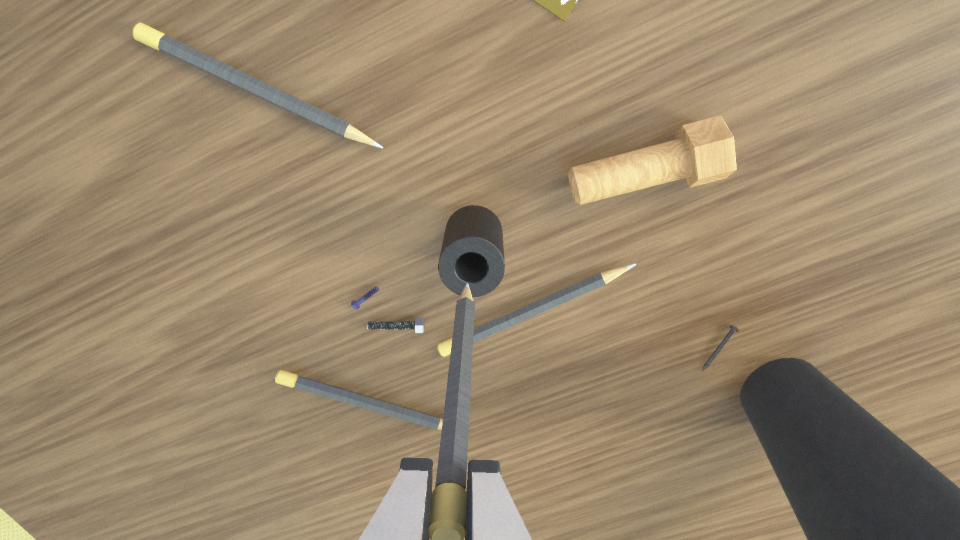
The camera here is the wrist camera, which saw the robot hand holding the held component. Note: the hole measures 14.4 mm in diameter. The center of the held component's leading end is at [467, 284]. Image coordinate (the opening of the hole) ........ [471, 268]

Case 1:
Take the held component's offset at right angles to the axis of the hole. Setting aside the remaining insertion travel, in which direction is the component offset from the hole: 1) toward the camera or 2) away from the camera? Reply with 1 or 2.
1

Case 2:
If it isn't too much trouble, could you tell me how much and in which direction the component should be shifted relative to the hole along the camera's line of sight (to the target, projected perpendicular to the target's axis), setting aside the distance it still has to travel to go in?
4 mm away from the camera

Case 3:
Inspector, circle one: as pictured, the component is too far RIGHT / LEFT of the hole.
Left

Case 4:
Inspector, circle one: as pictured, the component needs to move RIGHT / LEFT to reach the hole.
Right
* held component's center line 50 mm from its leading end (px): [461, 355]
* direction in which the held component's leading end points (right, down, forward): [0.02, -0.42, 0.91]
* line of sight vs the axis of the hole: 24°
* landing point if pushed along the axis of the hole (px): [469, 260]
